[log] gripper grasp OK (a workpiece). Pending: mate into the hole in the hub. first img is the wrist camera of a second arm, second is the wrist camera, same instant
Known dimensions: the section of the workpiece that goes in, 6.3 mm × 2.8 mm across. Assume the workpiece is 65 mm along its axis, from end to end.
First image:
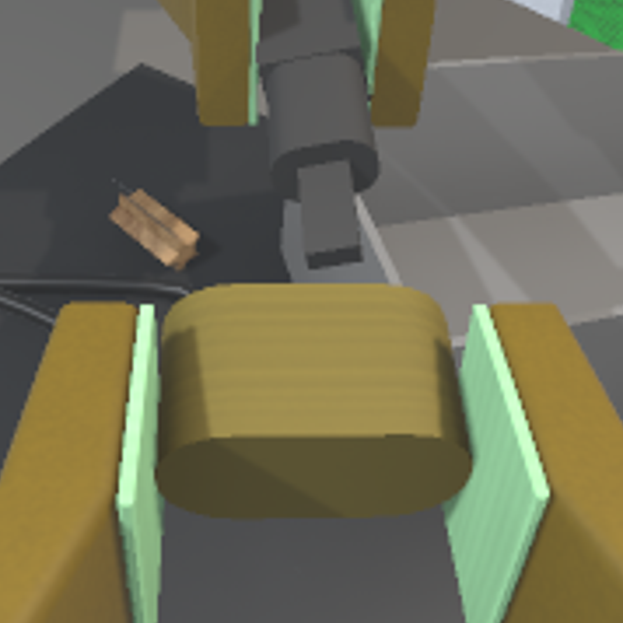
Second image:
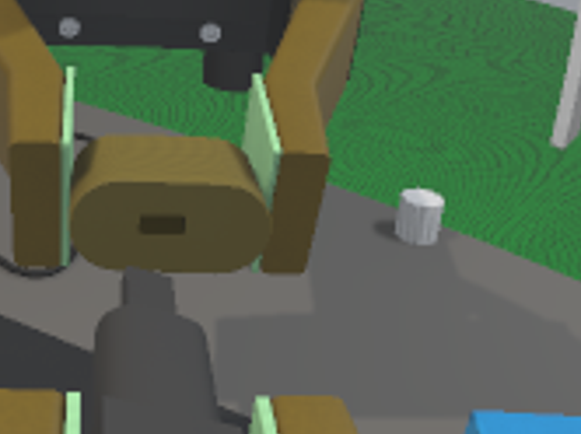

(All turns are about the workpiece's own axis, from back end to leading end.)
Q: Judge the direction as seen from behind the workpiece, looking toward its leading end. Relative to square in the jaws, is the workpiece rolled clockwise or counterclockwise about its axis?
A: Clockwise

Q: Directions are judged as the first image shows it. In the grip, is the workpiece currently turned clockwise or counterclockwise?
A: Counterclockwise

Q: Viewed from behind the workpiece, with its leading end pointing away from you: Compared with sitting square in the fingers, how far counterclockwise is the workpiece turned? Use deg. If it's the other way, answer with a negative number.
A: -14

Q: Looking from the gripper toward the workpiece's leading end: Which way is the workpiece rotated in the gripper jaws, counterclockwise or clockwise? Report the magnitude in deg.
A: 14 deg clockwise
